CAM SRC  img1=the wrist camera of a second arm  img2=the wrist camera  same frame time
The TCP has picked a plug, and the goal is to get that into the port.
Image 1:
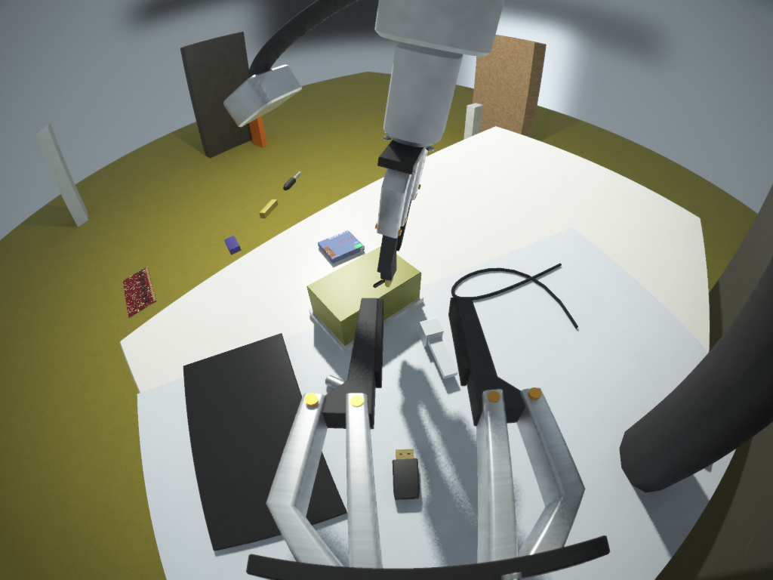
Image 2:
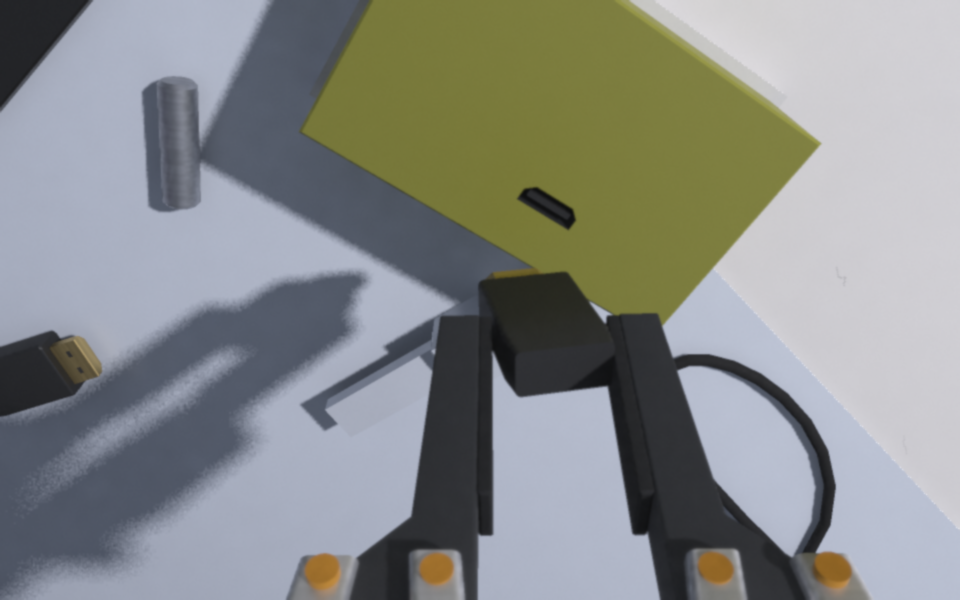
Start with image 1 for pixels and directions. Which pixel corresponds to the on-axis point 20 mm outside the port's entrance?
[378, 267]
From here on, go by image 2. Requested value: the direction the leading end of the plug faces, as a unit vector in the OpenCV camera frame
[-0.18, -0.42, 0.89]
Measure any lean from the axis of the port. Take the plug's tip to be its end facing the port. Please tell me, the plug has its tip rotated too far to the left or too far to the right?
Too far to the left.
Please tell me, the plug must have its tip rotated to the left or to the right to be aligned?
To the right.
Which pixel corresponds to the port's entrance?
[549, 206]
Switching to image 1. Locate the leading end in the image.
[388, 283]
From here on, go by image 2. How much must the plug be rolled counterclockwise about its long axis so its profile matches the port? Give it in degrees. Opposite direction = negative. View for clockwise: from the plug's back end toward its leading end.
-34
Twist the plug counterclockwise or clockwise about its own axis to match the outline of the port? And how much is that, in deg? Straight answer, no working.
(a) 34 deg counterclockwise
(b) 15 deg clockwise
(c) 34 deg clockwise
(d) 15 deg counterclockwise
c
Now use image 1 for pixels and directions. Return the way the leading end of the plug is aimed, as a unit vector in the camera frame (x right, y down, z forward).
[0.01, 0.82, 0.57]
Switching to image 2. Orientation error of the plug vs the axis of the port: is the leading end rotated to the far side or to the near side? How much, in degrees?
2 deg to the far side
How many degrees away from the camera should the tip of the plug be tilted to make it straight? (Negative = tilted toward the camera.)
-2°
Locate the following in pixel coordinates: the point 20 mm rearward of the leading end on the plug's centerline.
[536, 319]
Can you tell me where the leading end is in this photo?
[514, 278]
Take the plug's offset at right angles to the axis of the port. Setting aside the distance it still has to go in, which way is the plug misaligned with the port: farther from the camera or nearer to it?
Farther
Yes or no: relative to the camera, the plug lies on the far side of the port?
Yes
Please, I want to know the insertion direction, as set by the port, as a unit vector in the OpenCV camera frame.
[0.00, -0.48, 0.88]
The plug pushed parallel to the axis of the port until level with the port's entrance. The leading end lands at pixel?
[512, 255]
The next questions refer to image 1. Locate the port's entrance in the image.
[379, 283]
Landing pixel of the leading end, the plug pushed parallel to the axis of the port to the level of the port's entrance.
[389, 291]
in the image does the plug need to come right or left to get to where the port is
left
